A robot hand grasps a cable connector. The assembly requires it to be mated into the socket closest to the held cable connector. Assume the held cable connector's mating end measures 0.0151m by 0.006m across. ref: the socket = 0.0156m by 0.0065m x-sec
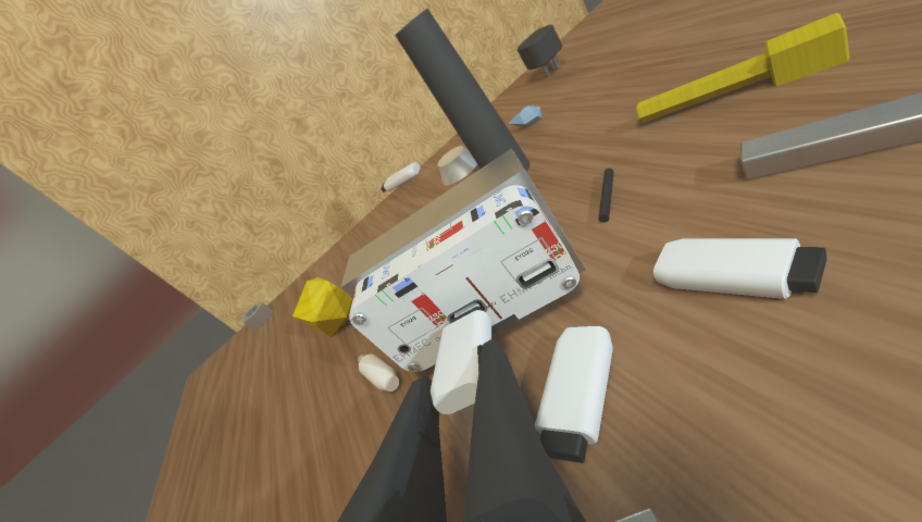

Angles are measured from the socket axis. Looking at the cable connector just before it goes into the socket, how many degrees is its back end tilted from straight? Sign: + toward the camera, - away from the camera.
+9.7°
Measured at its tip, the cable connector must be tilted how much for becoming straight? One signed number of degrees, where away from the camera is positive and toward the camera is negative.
-9.7°
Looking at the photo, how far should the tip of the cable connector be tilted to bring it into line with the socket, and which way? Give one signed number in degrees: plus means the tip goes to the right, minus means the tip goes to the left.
-7.5°
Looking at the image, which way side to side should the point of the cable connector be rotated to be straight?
Left
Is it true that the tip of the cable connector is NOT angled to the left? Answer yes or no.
yes
